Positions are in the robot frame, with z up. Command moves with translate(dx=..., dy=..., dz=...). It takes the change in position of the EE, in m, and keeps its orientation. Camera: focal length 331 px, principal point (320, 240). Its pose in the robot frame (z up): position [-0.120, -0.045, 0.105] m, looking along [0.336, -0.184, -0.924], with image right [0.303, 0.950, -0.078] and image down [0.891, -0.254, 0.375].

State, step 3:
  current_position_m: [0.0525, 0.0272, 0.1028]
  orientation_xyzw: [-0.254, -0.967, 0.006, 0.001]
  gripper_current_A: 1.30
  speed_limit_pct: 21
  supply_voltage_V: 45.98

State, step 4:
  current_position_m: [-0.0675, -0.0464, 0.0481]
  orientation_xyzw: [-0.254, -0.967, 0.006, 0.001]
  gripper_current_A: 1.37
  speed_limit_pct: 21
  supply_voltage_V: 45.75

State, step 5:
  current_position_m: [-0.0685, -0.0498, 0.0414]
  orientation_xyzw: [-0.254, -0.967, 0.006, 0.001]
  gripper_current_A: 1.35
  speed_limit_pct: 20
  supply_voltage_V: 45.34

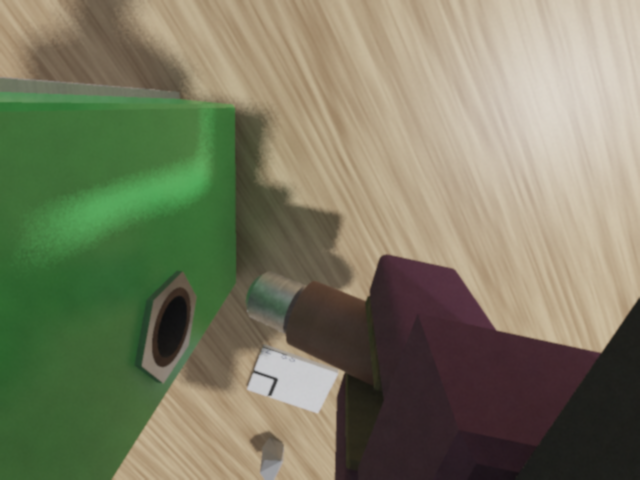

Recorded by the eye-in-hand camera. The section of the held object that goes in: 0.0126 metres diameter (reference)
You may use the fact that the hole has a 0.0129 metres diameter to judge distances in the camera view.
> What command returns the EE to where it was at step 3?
translate(dx=0.1210, dy=0.0770, dz=0.0614)
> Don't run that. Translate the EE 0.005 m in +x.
translate(dx=0.0050, dy=0.0000, dz=0.0000)
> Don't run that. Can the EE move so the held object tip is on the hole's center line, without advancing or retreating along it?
translate(dx=0.0001, dy=0.0000, dz=0.0169)
